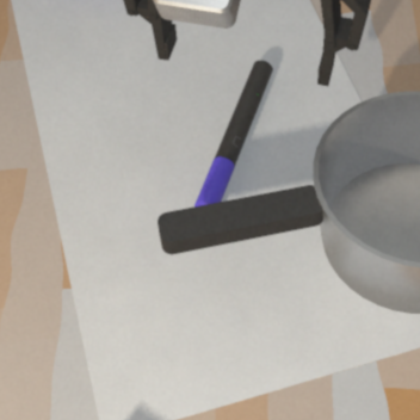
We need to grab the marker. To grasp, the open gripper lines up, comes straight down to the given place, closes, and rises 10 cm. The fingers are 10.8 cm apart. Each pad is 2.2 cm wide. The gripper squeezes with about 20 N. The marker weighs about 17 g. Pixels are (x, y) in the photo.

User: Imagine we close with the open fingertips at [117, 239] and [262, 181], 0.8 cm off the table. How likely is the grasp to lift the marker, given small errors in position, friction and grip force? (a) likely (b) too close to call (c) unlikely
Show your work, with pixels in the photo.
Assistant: Way in: clear.
The fingers overlap it by 0.8 cm from their tips.
They meet a corner or a slope.
That's too steep for friction to hold.
Answer: c
